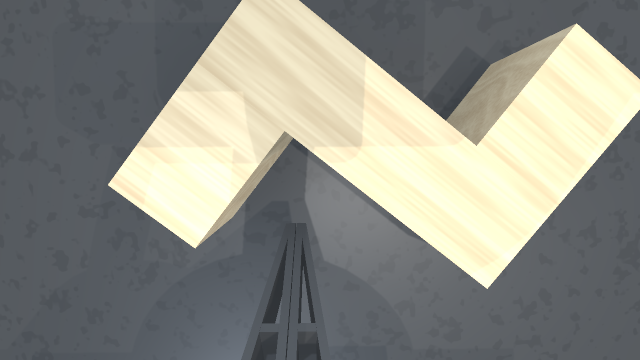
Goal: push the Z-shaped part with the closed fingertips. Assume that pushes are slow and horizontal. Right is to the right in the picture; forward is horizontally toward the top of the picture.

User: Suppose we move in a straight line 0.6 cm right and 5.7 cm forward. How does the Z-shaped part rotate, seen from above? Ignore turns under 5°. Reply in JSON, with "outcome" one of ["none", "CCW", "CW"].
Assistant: {"outcome": "CW"}

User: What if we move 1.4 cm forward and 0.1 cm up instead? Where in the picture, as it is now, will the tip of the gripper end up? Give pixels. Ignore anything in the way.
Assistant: (296, 186)

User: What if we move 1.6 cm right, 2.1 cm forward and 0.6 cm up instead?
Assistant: (356, 161)

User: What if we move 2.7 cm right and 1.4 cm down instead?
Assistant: (384, 224)

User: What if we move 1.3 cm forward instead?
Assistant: (296, 189)
